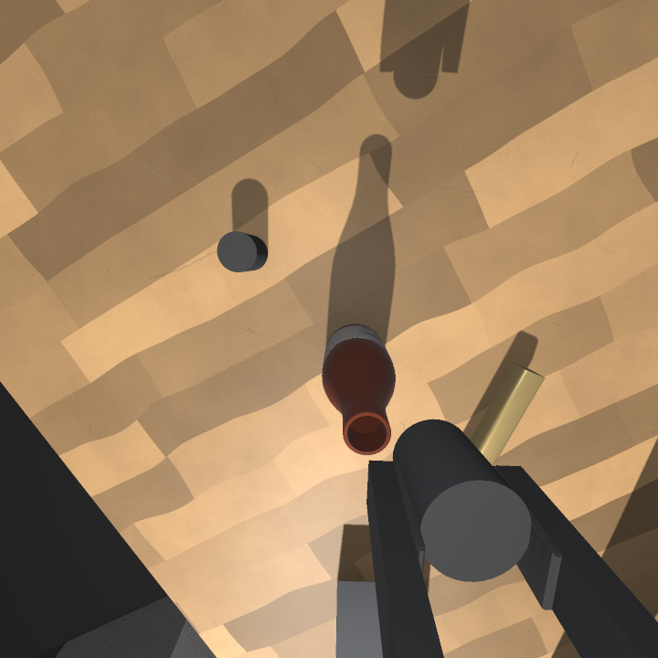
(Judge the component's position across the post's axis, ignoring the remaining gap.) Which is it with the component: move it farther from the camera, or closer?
Move it farther from the camera, 1.2 mm.
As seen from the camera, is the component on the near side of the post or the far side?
near
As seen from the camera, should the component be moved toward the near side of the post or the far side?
far
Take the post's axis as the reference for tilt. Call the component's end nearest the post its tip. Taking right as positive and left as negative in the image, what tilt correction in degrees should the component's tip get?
3°
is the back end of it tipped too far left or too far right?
right
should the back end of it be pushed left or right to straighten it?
left
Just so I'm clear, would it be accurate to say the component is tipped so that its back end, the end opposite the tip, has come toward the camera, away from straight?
Yes
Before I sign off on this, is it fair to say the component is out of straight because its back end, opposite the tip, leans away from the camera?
No
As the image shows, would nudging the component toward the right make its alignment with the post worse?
Yes
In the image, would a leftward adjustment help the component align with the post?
Yes
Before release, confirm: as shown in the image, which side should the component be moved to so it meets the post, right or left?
Left
